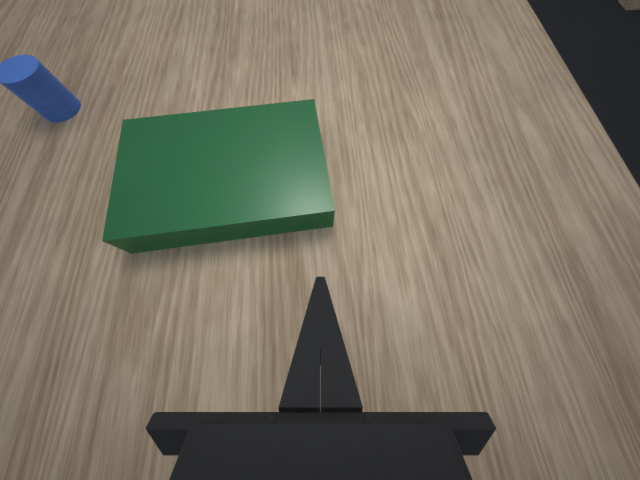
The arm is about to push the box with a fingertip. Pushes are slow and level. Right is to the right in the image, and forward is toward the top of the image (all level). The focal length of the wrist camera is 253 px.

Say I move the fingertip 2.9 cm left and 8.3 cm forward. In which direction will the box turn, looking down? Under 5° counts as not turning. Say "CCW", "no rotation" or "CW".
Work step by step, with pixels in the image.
The push goes from [320, 279] to [285, 180].
In the image, it goes mostly up.
The center of mass is at [226, 172]. Projected to the push's height, it's at [229, 177].
The push's line passes right of the center of mass.
Pushing up, right of the center of mass, turns it counterclockwise.
Answer: CCW
